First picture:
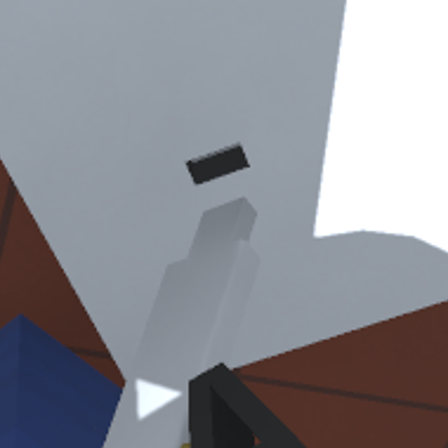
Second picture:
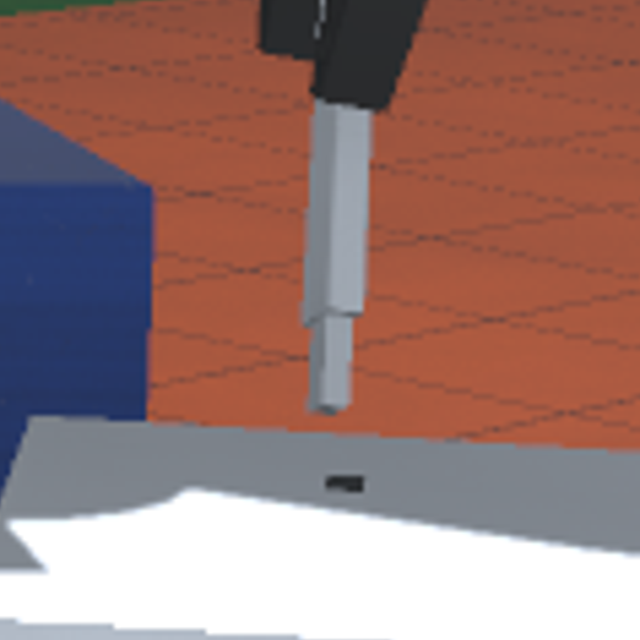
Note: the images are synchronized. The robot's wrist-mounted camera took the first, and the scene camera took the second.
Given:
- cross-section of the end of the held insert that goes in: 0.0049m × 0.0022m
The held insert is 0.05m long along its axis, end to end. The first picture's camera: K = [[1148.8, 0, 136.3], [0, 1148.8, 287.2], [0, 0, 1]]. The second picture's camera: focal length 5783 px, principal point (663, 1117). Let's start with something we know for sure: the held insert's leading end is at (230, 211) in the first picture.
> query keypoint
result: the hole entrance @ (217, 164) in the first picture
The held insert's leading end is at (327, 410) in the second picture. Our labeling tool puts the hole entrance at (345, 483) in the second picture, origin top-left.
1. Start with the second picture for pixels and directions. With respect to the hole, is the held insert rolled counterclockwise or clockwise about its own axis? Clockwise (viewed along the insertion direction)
Counterclockwise

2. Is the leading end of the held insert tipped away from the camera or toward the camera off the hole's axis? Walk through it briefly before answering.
If it were straight, the held insert would be seen about 78° from end-on
It's seen about 99° from end-on
Its rear end leans 99 - 78 = 21° away from the camera, so its leading end points toward the camera
=> Toward

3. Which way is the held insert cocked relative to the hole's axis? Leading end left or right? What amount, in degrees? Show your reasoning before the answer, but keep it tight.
Leading end at (327, 410)
20 mm back along its center line: (339, 162)
If it were straight, that would be at (339, 160)
The difference has a component of 0.1 px left
At about 12.48 px/mm, that's 0.1 / 12.48 = 0.0 mm
Its rear end leans asin(0.0 / 20) = 0° that way
=> 0°

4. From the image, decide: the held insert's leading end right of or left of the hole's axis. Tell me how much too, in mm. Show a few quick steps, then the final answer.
Leading end at (327, 410), hole at (345, 483)
Gap along the axis ≈ 5.9 mm
Pushed straight in, it lands at (324, 482)
Its miss has a component of 20.9 px left
Scale that way ≈ 12.35 px/mm
Offset = 20.9 / 12.35 = 1.7 mm
=> 1.7 mm left
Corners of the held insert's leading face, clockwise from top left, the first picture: (203, 211), (245, 195), (257, 211), (216, 226)
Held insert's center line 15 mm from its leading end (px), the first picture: (192, 325)
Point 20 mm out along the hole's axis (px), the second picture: (357, 236)
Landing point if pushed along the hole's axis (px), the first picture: (223, 177)

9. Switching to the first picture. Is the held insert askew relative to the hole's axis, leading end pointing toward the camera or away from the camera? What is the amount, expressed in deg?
4° toward
